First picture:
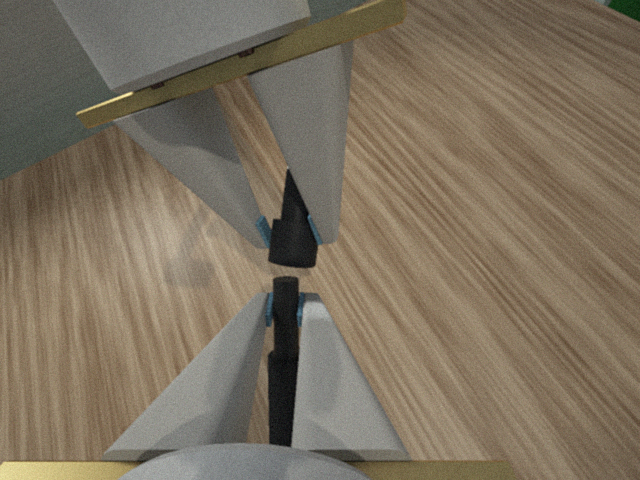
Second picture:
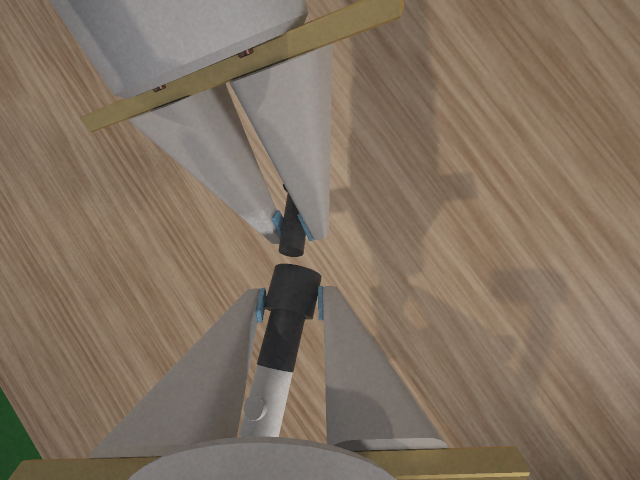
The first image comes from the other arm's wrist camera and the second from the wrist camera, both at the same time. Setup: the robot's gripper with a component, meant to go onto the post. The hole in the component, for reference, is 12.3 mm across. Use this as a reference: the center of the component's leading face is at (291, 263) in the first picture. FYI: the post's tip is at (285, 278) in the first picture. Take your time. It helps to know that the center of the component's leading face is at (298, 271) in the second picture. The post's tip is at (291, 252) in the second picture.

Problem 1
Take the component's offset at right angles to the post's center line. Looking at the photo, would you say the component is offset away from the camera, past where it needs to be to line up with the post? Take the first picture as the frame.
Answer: Yes

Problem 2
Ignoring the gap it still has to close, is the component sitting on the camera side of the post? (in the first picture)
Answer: No

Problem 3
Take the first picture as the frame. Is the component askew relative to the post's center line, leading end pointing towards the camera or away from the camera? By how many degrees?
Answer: 0.1° towards

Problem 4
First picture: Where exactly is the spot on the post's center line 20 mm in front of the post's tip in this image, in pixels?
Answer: (285, 233)

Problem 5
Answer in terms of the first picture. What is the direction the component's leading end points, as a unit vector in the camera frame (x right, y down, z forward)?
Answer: [-0.14, 0.99, 0.08]

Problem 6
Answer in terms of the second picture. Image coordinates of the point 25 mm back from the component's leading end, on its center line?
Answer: (285, 325)

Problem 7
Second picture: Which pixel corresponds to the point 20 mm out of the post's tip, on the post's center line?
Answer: (284, 296)

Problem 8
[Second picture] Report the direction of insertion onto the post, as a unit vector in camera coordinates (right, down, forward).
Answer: [0.09, -0.90, 0.43]

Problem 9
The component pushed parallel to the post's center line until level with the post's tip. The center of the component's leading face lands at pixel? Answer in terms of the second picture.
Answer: (299, 262)

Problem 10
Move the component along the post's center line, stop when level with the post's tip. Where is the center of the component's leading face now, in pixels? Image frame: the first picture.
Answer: (291, 273)

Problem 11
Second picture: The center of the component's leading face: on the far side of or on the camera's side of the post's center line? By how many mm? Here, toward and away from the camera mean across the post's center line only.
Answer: 11 mm to the far side
